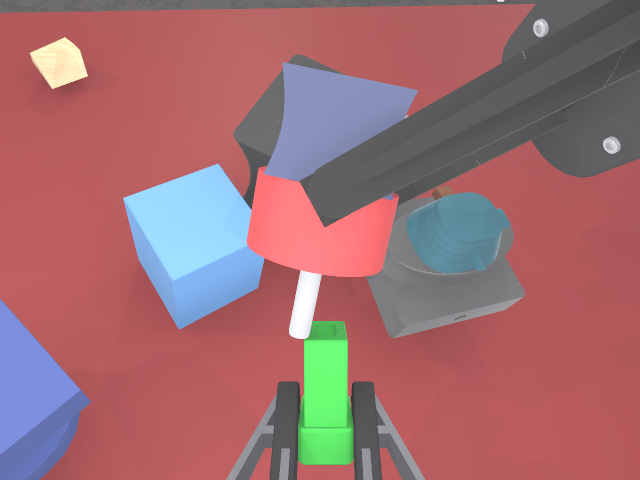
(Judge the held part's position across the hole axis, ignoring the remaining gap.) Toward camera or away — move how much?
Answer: 2.8 mm away from the camera.
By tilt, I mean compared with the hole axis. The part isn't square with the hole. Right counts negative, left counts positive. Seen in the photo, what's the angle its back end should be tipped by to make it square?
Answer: 11°
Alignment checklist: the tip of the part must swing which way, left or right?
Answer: right
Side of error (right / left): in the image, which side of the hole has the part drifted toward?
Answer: Left
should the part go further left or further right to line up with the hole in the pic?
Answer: further right
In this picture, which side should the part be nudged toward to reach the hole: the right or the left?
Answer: It should be nudged toward the right.
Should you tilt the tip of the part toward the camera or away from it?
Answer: toward
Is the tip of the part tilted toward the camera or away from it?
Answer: away
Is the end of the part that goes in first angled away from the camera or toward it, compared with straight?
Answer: away
